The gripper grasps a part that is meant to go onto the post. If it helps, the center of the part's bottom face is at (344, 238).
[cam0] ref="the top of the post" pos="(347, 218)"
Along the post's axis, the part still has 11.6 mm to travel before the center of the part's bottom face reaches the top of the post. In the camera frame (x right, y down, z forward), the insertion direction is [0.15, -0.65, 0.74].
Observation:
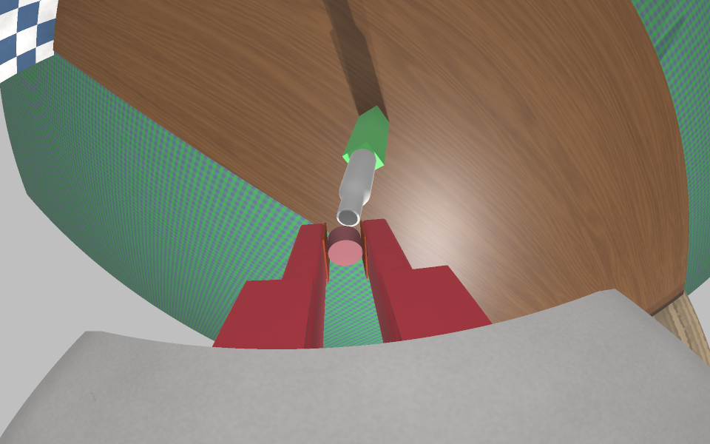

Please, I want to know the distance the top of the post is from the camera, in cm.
15.8 cm
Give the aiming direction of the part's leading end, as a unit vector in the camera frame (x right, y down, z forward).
[-0.08, -0.58, 0.81]
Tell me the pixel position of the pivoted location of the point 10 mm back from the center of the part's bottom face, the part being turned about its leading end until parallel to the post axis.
(341, 251)
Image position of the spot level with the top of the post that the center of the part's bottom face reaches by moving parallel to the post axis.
(347, 224)
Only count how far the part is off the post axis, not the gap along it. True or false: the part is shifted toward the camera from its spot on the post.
False
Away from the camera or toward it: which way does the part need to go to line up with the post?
toward
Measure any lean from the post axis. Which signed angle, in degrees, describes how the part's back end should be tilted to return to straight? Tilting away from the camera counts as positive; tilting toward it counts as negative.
+9°
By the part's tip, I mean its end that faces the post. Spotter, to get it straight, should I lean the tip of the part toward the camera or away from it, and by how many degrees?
Toward the camera, 9°
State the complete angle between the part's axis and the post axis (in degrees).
14 degrees
